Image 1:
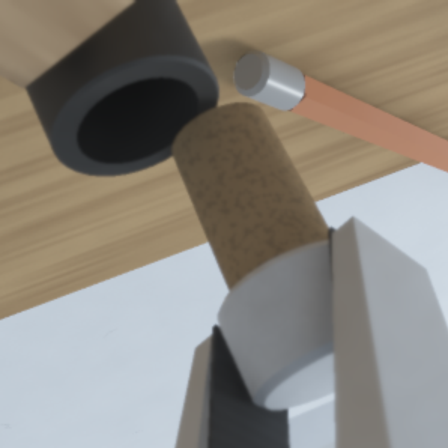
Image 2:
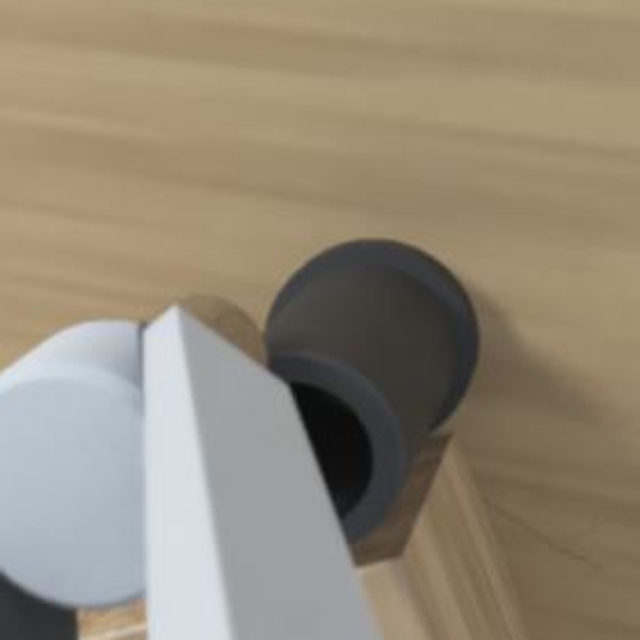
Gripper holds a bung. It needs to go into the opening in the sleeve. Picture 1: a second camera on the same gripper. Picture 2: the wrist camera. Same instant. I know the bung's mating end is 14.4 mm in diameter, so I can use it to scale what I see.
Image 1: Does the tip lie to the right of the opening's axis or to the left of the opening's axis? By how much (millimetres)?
8.2 mm right
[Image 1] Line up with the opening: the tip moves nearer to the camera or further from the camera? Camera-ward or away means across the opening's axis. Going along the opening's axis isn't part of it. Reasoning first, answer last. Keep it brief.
Image 1: tip at [219, 136], opening at [138, 122]
Image 2: tip at [201, 359], opening at [294, 456]
Let g be the gap along the axis, d the offset away from image 1's camera, and s the offset to the right in image 1
s ≈ 8.2 mm
In image 1 it looks 5.7 mm out along the axis: 0.83 g + 0.55 d - 0.02 s = 5.7
In image 2 it looks -2.9 mm out along the axis: 0.43 g - 0.72 d + 0.54 s = -2.9
Solving: g = 0.2 mm, d = 10.3 mm
So: Nearer
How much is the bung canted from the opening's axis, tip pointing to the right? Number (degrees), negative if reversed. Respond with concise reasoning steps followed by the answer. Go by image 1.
Tip at [219, 136]
30 mm back along its center line: [317, 337]
If it were straight, that would be at [320, 335]
The difference has a component of 3.8 px to the left
At about 8.36 px/mm, that's 3.8 / 8.36 = 0.5 mm
Its tail end leans asin(0.5 / 30) = 1° that way, so its tip points to the right
So: 1
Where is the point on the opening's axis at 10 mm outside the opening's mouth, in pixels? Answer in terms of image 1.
[171, 191]
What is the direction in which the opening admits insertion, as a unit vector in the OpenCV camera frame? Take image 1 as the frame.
[-0.42, -0.86, 0.28]
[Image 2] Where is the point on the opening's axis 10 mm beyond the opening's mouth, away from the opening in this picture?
[268, 496]
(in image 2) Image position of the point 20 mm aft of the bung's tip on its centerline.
[132, 428]
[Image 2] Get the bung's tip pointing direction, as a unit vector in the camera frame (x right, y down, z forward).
[0.36, -0.39, 0.85]
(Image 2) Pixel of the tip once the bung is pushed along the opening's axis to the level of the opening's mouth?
[202, 358]
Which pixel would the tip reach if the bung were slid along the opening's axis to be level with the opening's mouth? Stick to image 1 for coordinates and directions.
[218, 134]
